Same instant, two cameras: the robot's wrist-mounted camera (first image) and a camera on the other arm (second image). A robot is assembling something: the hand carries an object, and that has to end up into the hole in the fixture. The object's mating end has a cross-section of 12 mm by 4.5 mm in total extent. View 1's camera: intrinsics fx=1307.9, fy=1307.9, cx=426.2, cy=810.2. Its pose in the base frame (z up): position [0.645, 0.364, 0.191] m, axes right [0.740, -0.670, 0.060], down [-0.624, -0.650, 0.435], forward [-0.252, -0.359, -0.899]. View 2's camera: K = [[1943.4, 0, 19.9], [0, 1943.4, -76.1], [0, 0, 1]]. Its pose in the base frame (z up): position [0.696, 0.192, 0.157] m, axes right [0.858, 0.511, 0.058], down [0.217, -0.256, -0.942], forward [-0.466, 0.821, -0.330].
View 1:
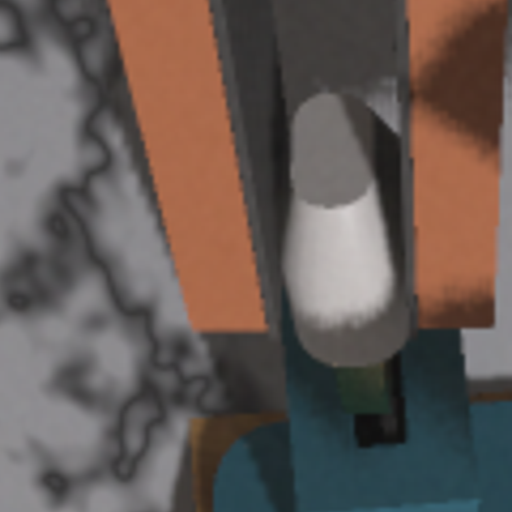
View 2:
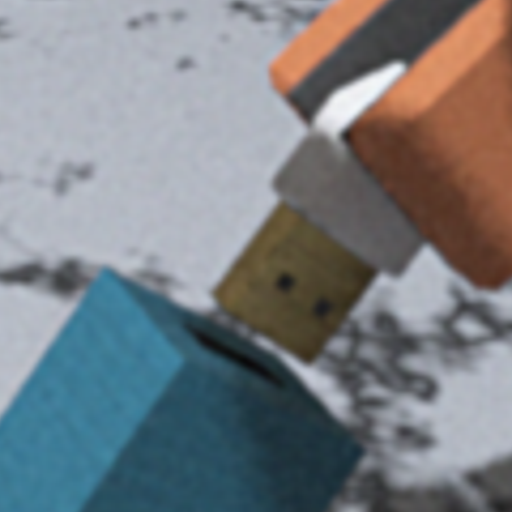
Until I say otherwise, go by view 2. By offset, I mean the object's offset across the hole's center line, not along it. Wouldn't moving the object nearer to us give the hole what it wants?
Yes
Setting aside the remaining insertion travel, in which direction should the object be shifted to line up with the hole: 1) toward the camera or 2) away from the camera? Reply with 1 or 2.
1
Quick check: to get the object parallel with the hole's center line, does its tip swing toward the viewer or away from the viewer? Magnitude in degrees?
Away, 5 degrees
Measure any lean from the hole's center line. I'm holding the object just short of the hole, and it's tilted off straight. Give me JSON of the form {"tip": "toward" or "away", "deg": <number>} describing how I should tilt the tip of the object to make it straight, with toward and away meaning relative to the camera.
{"tip": "away", "deg": 5}
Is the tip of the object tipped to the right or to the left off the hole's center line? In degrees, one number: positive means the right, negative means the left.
-2
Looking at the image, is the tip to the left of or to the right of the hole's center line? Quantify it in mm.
Right, 0.5 mm
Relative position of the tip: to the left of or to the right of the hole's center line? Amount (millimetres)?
Right, 0.5 mm
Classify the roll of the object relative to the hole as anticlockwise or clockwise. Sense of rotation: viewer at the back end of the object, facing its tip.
Clockwise
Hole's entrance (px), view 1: x=376, y=385
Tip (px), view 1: x=368, y=359
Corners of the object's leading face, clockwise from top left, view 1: x=346, y=304, x=391, y=303, x=390, y=415, x=343, y=416
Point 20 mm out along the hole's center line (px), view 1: x=370, y=279
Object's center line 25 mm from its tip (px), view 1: x=339, y=188
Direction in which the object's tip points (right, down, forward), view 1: [0.05, 0.20, 0.98]
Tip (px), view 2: x=259, y=332
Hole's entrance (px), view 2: x=235, y=357
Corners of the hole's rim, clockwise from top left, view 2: x=177, y=320, x=267, y=365, x=292, y=393, x=201, y=348
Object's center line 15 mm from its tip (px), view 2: x=349, y=210
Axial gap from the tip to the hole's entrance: 3.1 mm
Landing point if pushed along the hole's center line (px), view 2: x=241, y=358
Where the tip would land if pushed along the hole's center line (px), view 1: x=369, y=373
